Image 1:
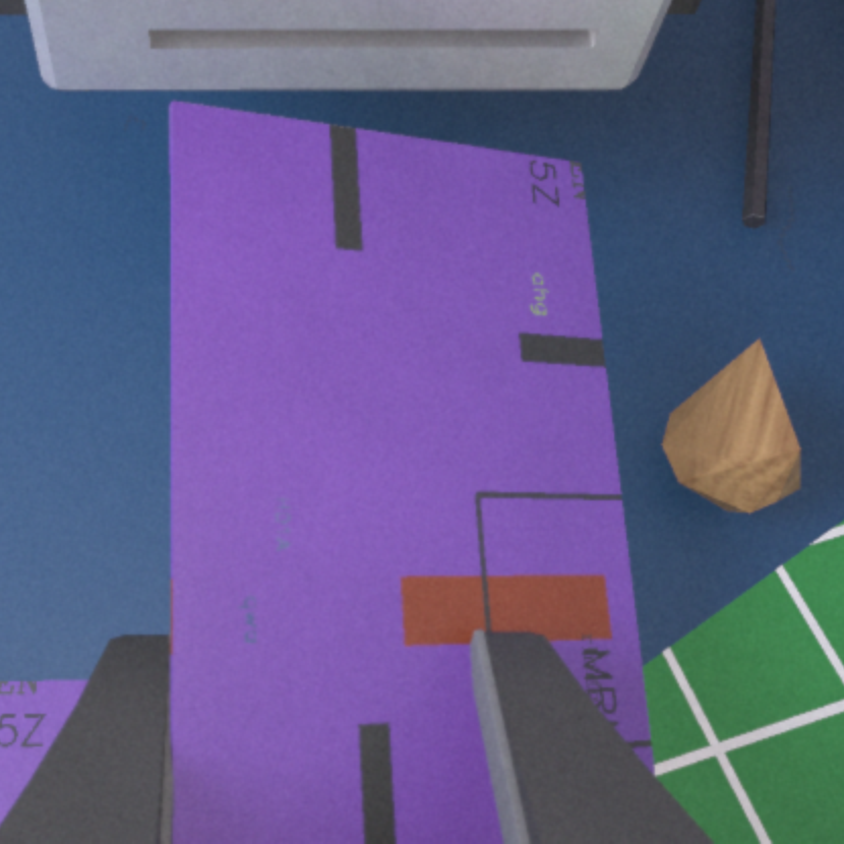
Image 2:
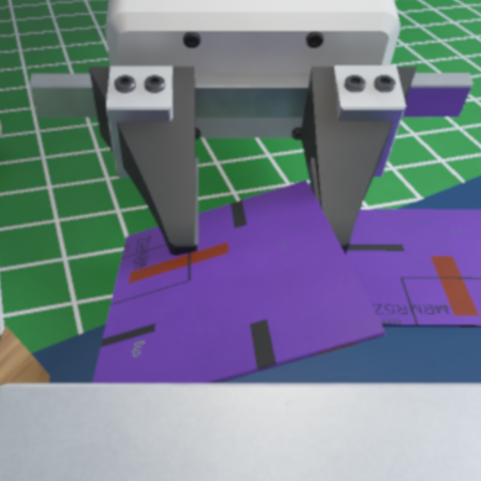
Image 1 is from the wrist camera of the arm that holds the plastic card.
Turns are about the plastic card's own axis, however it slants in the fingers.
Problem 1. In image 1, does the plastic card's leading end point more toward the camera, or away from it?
Away
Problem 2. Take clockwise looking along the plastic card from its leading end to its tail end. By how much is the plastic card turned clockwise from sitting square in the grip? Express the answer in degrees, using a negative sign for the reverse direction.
-18
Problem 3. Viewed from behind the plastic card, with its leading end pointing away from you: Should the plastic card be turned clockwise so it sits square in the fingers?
No
